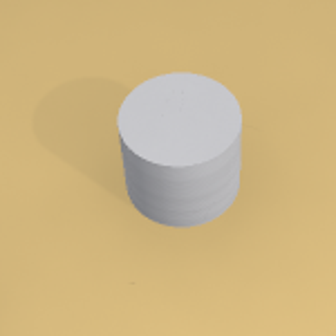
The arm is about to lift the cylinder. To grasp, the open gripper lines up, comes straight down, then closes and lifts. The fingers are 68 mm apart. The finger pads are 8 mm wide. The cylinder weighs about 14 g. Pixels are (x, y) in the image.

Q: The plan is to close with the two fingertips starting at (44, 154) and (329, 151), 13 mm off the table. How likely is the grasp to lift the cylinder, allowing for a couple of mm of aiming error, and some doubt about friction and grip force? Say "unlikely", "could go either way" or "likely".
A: likely
